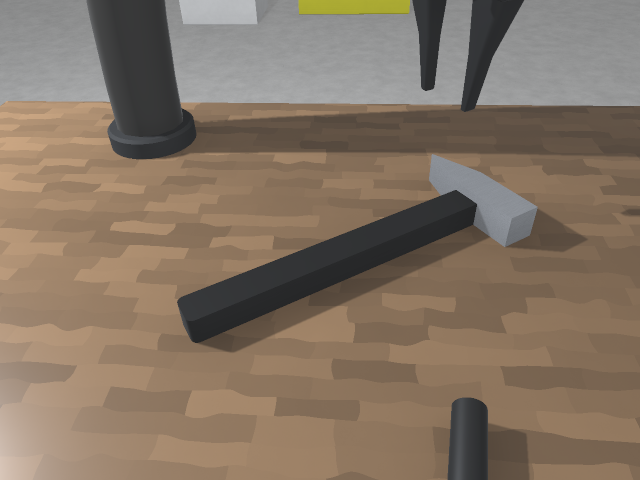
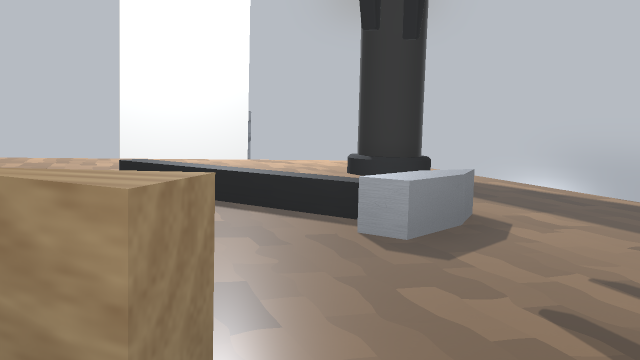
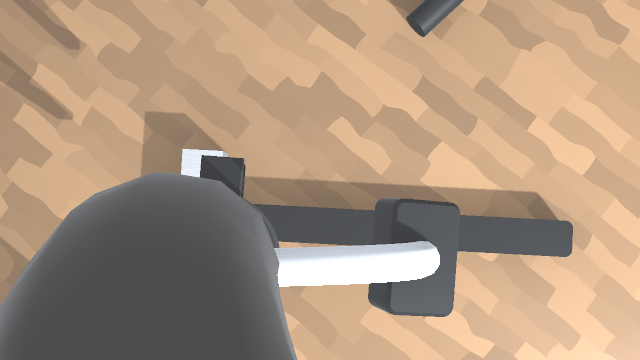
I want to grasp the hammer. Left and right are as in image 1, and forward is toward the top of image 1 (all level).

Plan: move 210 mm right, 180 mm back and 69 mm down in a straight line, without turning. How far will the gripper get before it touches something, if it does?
About 254 mm
